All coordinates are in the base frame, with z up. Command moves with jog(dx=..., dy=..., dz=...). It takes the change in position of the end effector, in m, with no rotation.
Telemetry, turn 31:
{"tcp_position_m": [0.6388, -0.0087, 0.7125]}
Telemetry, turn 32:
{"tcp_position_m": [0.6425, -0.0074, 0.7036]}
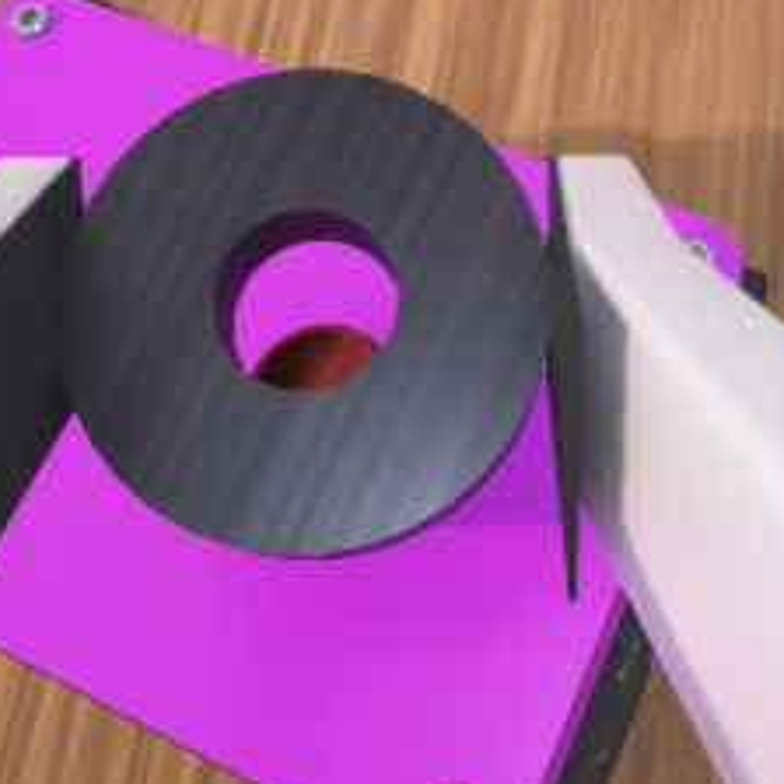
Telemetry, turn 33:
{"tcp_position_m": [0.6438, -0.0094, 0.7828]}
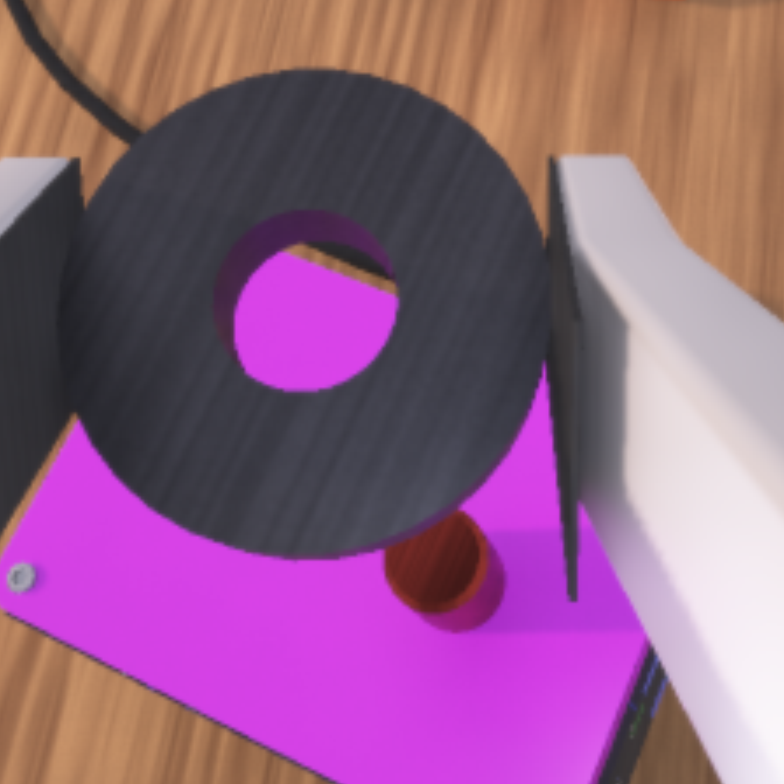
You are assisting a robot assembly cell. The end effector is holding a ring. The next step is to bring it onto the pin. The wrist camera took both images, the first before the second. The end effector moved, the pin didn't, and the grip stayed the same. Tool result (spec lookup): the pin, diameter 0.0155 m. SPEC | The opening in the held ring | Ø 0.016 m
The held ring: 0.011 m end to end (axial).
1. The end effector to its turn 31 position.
jog(dx=-0.0050, dy=0.0007, dz=-0.0703)
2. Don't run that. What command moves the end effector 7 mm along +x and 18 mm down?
jog(dx=0.0070, dy=0.0000, dz=-0.0180)
